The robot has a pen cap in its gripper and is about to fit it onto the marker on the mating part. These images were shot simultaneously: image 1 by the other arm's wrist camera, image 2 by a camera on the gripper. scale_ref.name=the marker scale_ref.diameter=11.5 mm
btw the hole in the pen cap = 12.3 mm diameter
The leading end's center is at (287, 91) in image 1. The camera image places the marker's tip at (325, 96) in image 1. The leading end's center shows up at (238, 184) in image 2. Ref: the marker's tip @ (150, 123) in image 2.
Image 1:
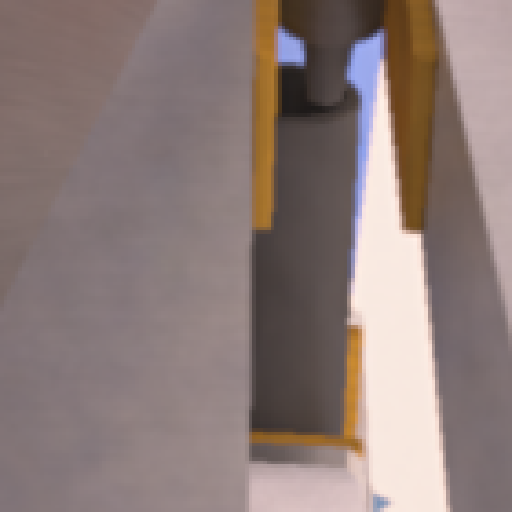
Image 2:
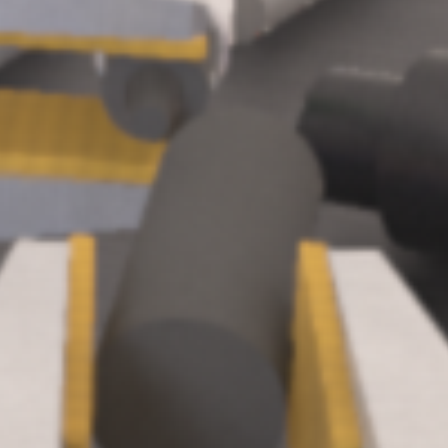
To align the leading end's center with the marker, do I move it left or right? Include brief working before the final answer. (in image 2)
Leading end at (238, 184), marker at (150, 123)
Gap along the axis ≈ 4.4 mm
Pushed straight on, it lands at (239, 166)
Its miss has a component of 93.5 px right
Scale that way ≈ 10.7 px/mm
Offset = 93.5 / 10.7 = 8.7 mm
=> Left
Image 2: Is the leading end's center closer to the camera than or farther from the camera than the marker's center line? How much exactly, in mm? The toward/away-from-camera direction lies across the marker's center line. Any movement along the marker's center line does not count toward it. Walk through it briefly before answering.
Image 2: leading end at (238, 184), marker at (150, 123)
Image 1: leading end at (287, 91), marker at (325, 96)
Let g be the gap along the axis, d the offset away from image 2's camera, and s the offset to the right in image 2
s ≈ 8.7 mm
In image 2 it looks 4.4 mm out along the axis: 0.37 g + 0.93 d - 0.05 s = 4.4
In image 1 it looks -0.3 mm out along the axis: 0.87 g + 0.03 d - 0.48 s = -0.3
Solving: g = 4.3 mm, d = 3.5 mm
=> Farther, 3.5 mm
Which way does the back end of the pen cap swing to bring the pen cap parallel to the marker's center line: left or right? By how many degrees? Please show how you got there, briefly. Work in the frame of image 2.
Leading end at (238, 184)
30 mm back along its center line: (204, 326)
If it were straight, that would be at (231, 329)
The difference has a component of 27.5 px left
At about 12.44 px/mm, that's 27.5 / 12.44 = 2.2 mm
Its back end leans asin(2.2 / 30) = 4° that way, so its leading end points right
=> Right, 4°
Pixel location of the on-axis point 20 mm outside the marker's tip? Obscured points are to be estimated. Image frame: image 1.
(316, 269)
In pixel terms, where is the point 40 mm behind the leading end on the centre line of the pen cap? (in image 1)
(274, 424)
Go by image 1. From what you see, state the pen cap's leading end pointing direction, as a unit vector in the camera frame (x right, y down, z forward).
[0.02, -0.94, -0.34]
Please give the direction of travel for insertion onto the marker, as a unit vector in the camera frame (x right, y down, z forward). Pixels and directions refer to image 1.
[0.02, -0.91, -0.41]
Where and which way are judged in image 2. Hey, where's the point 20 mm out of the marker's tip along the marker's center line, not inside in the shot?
(137, 209)
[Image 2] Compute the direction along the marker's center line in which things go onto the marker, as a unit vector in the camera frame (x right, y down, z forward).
[0.07, -0.44, 0.90]
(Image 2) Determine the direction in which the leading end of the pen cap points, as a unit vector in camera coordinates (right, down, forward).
[0.15, -0.43, 0.89]
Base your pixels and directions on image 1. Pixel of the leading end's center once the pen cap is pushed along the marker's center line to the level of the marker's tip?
(288, 53)
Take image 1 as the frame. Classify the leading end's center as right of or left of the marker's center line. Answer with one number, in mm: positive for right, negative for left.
-3.8
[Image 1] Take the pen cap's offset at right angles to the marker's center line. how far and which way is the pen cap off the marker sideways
3.8 mm left
